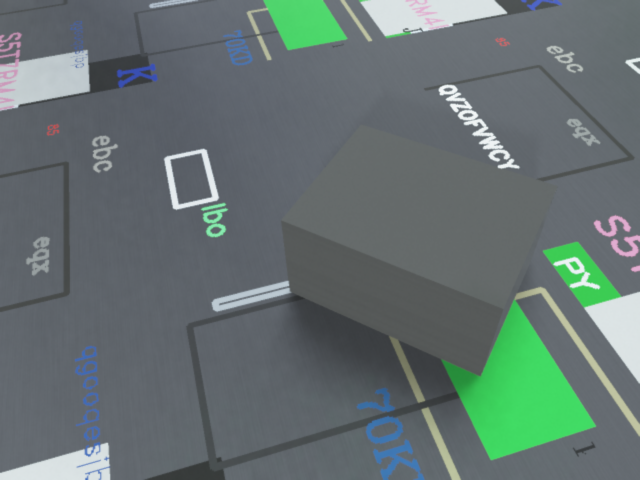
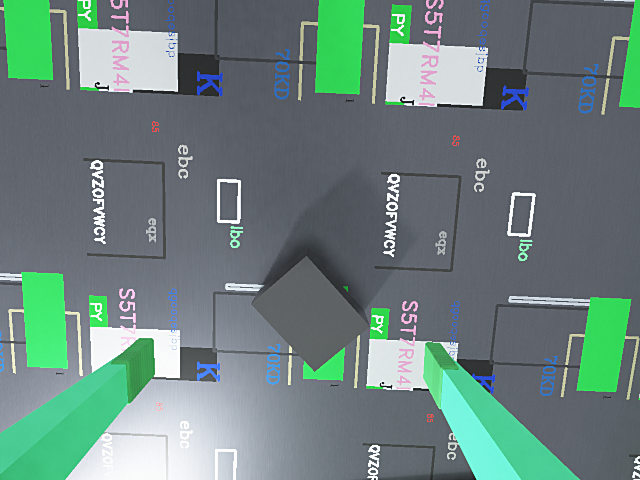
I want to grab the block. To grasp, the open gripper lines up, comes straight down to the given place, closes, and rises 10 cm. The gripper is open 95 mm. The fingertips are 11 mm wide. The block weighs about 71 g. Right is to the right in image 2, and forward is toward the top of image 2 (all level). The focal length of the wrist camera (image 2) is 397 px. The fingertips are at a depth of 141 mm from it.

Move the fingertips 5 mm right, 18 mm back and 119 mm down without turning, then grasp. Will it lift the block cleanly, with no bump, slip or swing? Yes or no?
Yes

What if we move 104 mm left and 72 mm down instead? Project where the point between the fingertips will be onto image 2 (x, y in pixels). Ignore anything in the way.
(104, 298)

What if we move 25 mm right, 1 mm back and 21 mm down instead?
(353, 337)

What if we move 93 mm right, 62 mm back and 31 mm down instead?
(502, 456)

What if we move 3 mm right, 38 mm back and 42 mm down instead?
(304, 396)

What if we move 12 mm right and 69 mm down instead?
(322, 300)

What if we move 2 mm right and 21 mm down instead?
(298, 335)

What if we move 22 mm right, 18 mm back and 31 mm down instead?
(344, 365)

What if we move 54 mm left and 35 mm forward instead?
(129, 262)
